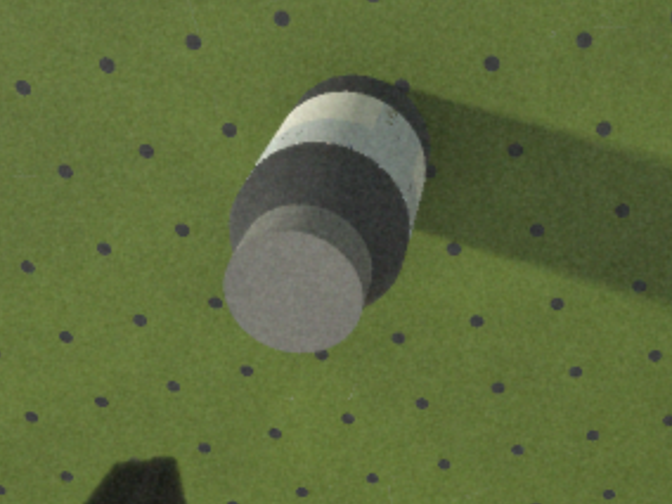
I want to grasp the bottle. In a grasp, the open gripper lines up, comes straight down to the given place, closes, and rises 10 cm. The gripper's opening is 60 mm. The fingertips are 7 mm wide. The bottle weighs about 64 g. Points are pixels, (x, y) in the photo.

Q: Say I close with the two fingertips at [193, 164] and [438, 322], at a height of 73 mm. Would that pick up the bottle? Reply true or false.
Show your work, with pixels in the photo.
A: Way in: clear.
The fingers overlap it by 13 mm from their tips.
Width at the pads: 26 mm
Once gripped, the pads press on it about 10° from head-on.
Weight: about 64 g
Center of mass: [334, 201], 6 mm horizontally from the middle of where it's gripped
The pads can hold that.
Answer: true
